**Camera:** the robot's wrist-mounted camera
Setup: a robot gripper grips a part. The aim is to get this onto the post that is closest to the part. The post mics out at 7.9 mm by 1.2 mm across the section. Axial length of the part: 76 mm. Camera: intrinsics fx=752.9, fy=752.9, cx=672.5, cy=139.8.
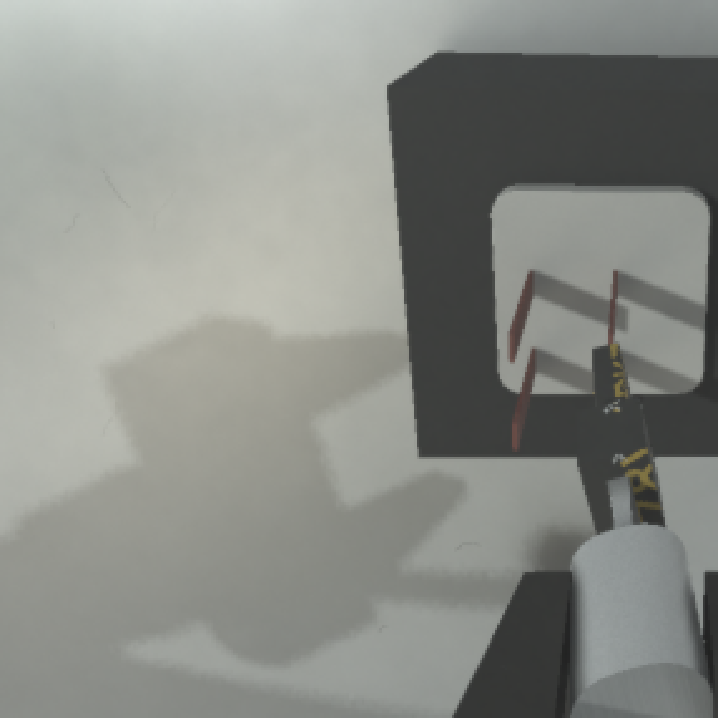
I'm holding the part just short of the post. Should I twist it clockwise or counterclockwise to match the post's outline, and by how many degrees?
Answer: Clockwise, 12 degrees.
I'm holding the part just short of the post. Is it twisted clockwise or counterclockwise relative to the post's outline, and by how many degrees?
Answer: Counterclockwise, 12 degrees.
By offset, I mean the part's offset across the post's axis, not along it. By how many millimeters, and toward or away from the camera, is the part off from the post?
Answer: 4.8 mm toward the camera.
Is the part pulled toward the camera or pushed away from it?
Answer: pulled
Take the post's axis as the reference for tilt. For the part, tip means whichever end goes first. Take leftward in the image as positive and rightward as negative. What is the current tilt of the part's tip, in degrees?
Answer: 6°
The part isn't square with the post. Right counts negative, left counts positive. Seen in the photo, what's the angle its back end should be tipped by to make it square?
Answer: 6°
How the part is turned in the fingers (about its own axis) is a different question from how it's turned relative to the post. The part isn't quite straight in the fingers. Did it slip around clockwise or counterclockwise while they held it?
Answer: It slipped around counterclockwise, 12 degrees.
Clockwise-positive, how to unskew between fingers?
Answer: +12°
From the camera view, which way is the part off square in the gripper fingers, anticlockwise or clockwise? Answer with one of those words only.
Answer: anticlockwise
